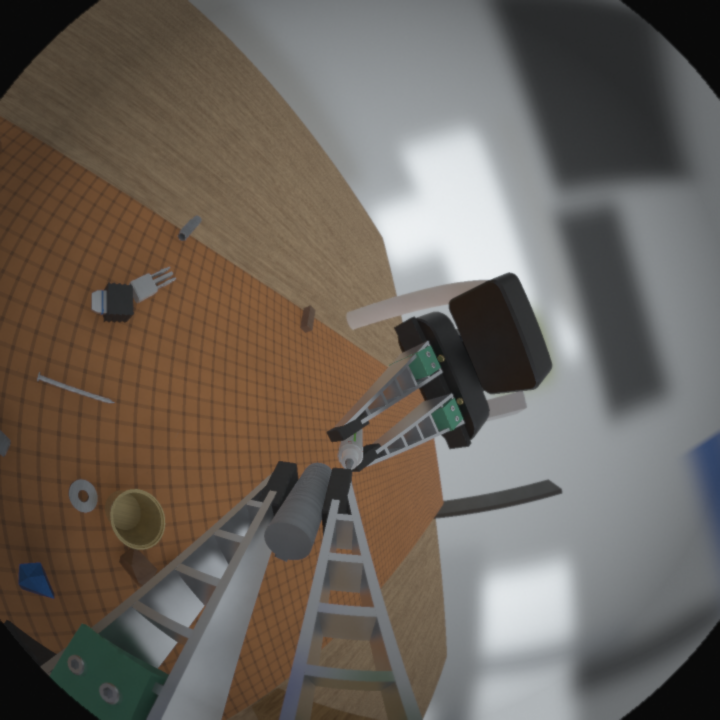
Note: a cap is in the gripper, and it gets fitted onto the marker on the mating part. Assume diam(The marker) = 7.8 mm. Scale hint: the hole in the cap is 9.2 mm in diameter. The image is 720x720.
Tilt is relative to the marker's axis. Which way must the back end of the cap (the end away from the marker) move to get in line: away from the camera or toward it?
Toward it
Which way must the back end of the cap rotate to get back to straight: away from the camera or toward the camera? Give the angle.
Toward the camera, 2°
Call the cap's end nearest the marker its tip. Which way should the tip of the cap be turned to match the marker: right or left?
Left
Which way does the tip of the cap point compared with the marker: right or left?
Right
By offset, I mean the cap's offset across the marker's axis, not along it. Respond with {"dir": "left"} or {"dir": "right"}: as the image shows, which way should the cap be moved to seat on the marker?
{"dir": "right"}
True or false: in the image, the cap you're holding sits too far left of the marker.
True
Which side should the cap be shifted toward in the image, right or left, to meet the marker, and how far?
Right, 10 mm
